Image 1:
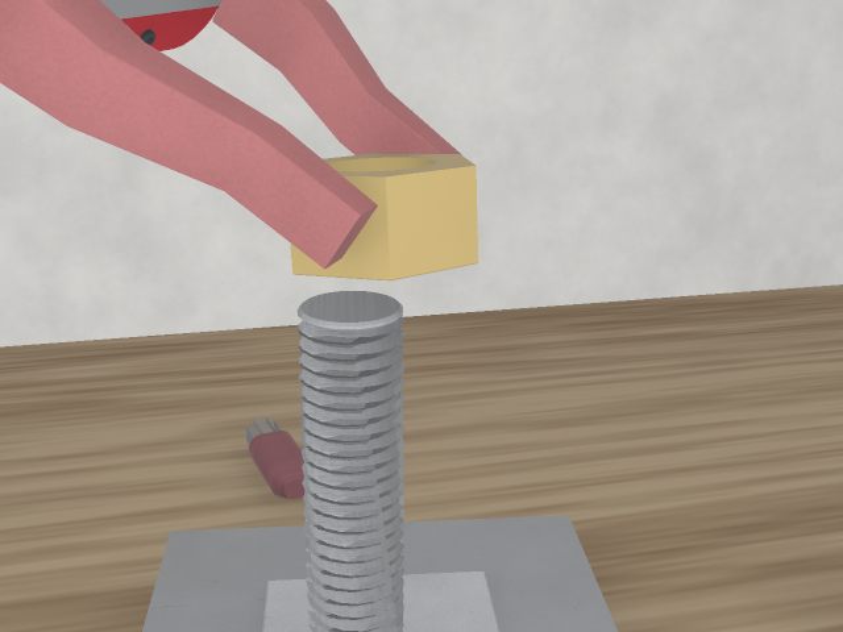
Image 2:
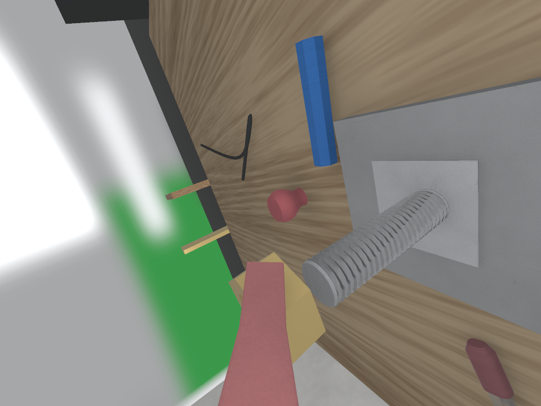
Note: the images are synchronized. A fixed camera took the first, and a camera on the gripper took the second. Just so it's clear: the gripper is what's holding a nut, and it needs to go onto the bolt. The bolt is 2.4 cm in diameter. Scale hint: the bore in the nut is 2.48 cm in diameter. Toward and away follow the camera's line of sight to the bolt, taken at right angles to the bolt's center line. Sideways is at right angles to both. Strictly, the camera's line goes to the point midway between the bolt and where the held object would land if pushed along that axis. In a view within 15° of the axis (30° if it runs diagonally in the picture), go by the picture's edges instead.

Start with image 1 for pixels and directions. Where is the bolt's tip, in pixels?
(350, 305)
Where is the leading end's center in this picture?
(382, 258)
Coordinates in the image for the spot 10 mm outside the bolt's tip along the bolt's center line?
(349, 262)
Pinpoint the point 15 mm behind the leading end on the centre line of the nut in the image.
(379, 189)
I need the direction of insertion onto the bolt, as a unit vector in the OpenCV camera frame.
[-0.01, 0.94, 0.34]
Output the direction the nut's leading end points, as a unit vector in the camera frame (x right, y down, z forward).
[0.04, 0.96, 0.27]
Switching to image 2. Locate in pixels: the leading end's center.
(290, 290)
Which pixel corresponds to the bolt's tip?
(317, 284)
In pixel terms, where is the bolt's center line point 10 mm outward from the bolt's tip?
(300, 296)
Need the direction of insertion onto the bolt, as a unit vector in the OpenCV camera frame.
[0.83, -0.38, 0.41]
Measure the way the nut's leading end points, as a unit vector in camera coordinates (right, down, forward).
[0.78, -0.45, 0.42]
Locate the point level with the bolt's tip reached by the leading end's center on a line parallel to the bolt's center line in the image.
(307, 278)
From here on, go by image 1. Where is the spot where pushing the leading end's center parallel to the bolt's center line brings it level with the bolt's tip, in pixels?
(383, 304)
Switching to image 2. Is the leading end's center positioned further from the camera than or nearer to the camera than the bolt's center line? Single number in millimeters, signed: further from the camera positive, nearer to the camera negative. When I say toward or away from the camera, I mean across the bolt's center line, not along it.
+5.6
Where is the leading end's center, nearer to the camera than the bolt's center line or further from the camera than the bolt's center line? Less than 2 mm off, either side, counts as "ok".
further
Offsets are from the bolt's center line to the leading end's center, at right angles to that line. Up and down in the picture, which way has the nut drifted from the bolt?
Up
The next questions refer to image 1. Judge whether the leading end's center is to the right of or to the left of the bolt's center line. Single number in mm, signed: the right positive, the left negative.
+7.1
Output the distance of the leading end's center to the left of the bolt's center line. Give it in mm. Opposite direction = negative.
-7.1
